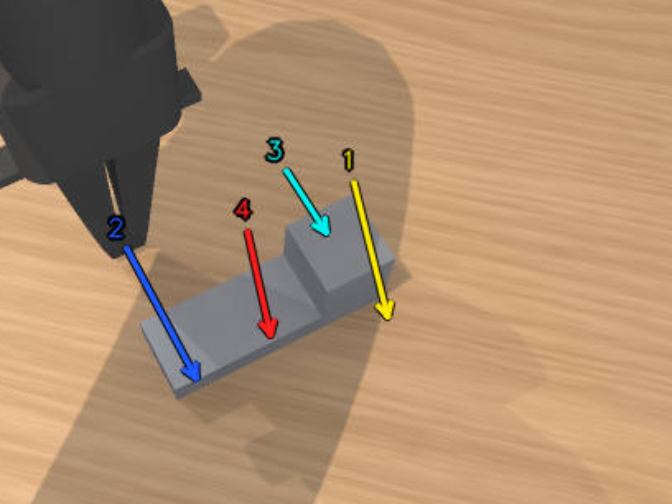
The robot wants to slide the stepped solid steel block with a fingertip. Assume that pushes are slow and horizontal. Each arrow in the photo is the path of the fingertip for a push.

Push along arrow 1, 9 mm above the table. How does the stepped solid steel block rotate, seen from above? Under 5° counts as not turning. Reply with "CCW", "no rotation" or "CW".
CW
